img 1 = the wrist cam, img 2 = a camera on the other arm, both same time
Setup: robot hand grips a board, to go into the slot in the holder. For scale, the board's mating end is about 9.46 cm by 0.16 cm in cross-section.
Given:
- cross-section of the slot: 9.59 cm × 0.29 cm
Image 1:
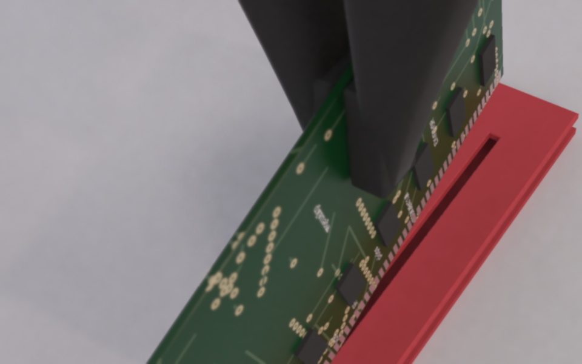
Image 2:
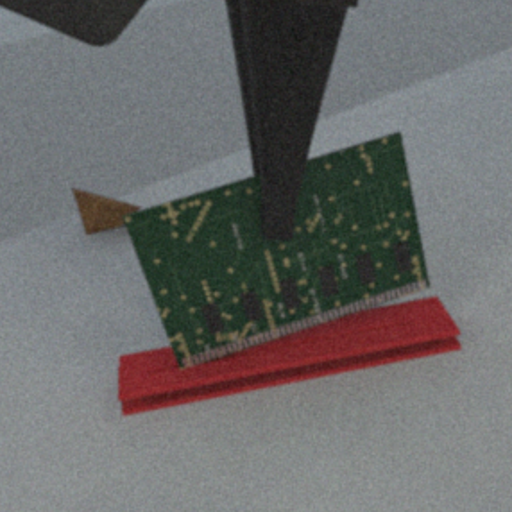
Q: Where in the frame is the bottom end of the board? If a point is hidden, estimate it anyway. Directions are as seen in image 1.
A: (400, 240)
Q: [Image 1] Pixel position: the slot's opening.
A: (377, 288)
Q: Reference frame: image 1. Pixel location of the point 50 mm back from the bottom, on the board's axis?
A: (352, 115)
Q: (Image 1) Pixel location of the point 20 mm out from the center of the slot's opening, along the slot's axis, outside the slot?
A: (364, 245)
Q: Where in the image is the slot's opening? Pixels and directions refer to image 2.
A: (281, 346)
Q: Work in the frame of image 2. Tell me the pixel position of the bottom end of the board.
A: (307, 327)
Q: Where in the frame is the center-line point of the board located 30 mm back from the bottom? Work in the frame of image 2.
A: (286, 252)
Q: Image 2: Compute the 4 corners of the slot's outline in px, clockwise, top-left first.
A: (151, 369), (406, 320), (408, 323), (151, 373)
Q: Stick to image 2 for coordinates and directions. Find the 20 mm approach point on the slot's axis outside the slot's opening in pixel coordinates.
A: (272, 295)
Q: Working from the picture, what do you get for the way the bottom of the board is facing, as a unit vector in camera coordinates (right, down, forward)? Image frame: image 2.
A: [0.20, 0.80, 0.56]
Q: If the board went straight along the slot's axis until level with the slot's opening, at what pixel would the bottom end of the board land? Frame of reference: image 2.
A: (309, 340)
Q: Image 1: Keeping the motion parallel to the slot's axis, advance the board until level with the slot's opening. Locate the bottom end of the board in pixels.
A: (402, 251)
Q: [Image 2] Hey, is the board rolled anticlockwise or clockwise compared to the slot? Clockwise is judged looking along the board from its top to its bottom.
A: anticlockwise
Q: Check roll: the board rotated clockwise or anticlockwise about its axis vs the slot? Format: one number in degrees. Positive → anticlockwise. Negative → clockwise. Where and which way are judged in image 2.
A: +4
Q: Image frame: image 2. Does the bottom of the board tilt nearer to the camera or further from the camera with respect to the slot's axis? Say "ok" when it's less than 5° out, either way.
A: ok
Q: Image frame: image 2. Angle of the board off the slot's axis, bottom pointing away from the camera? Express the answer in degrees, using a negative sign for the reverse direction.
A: +2
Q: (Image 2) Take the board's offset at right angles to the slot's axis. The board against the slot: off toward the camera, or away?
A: away
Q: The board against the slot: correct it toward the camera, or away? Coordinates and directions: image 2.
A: toward the camera
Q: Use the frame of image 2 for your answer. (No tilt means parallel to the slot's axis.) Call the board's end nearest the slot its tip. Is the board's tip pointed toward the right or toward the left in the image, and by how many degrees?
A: Toward the right, 6°
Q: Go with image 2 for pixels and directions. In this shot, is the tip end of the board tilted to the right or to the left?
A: It's tilted to the right.
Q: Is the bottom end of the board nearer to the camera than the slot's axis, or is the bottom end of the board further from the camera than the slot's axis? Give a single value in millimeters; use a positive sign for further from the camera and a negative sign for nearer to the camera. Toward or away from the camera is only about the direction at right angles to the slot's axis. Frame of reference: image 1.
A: +7.1
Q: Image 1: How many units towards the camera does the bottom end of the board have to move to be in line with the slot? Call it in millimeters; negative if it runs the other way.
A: +7.1
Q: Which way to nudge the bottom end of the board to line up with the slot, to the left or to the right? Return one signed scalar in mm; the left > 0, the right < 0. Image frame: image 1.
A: +7.3
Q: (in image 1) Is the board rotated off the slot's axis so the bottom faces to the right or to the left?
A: right
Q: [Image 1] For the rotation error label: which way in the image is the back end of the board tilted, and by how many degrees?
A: Left, 4°
